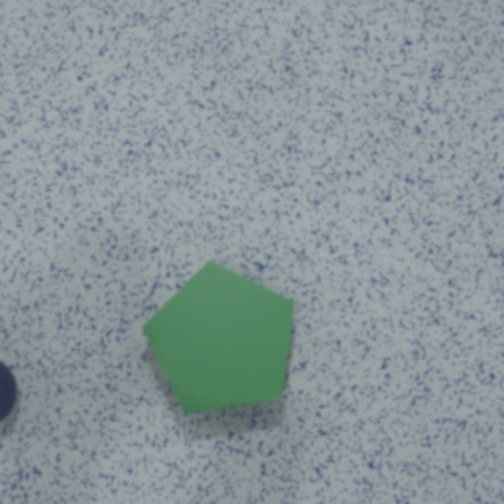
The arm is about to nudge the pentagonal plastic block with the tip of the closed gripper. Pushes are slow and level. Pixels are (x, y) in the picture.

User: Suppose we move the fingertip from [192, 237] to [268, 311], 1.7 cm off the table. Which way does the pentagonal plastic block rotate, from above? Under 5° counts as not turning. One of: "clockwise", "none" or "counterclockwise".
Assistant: clockwise
